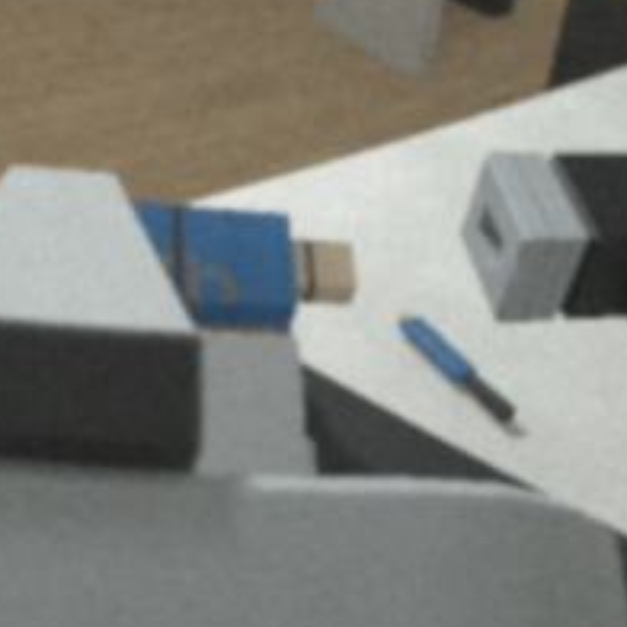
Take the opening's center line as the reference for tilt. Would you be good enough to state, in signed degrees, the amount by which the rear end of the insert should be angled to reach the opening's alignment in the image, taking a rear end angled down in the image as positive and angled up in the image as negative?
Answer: +3°
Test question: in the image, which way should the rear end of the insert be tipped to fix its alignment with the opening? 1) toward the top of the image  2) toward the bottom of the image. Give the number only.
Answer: 2
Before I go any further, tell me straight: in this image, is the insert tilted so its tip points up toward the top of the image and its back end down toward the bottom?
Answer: No
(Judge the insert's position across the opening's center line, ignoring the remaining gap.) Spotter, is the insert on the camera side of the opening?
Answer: Yes
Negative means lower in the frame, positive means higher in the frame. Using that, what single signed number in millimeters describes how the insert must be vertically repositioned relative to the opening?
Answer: +3.8 mm
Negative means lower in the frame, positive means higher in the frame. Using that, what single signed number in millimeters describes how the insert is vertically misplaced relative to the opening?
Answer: -3.8 mm
